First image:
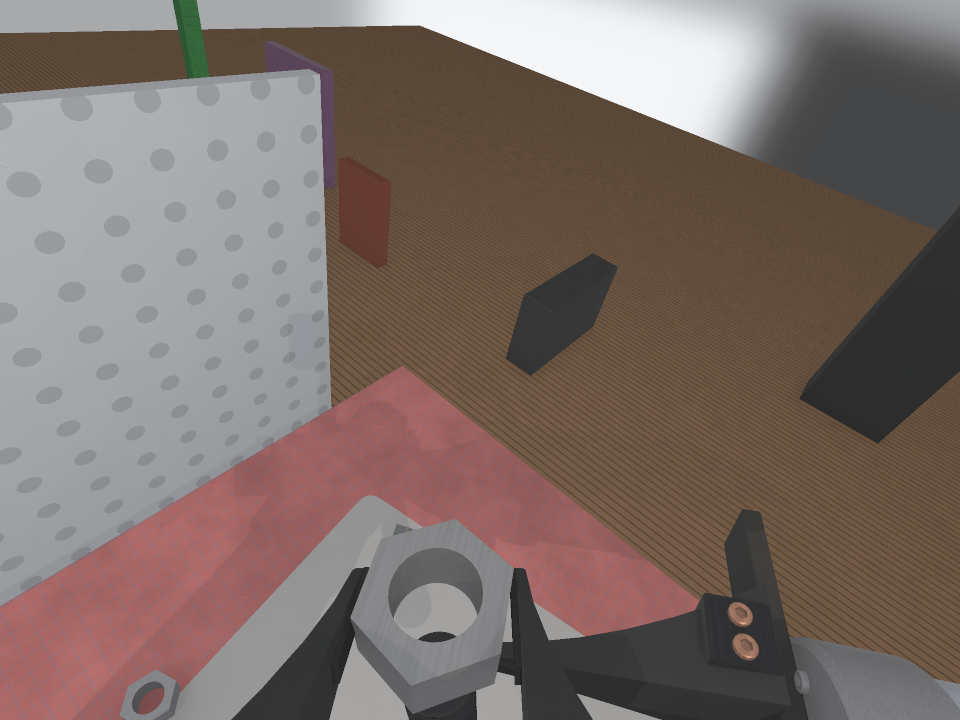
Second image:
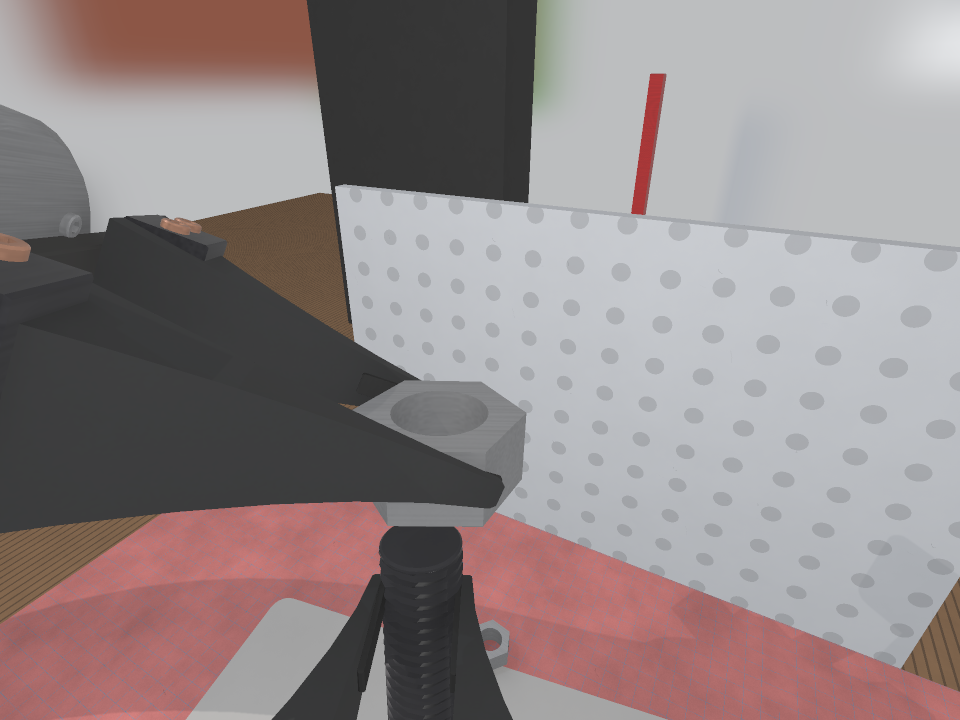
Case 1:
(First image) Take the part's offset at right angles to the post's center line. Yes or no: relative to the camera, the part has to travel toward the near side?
Yes
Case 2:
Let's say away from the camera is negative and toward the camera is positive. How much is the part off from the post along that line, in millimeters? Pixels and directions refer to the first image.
-4 mm
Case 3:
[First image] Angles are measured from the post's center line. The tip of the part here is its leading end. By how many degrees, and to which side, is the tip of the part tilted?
4° to the left
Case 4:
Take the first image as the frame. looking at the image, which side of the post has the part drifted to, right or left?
right
